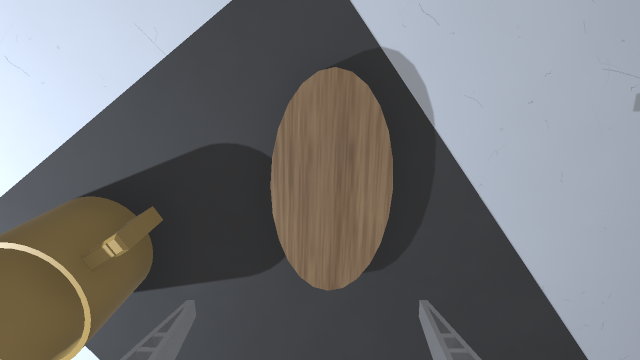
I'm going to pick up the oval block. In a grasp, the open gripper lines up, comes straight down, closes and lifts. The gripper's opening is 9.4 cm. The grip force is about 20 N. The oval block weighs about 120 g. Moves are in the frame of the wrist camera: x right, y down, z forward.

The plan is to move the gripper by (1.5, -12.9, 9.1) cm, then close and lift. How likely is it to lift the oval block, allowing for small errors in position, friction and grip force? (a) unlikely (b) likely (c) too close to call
a

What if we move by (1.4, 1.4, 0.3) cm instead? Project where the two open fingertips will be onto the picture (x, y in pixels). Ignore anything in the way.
(229, 337) and (449, 338)

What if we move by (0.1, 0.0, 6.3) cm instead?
(232, 272) and (393, 272)

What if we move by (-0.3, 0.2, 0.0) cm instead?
(187, 312) and (411, 312)

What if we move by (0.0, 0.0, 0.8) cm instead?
(201, 301) and (414, 302)

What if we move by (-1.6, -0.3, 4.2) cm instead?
(190, 275) and (367, 275)

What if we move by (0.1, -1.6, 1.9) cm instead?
(211, 260) and (411, 259)

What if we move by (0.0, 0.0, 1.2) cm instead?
(203, 299) and (412, 299)

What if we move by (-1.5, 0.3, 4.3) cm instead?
(192, 286) and (369, 286)
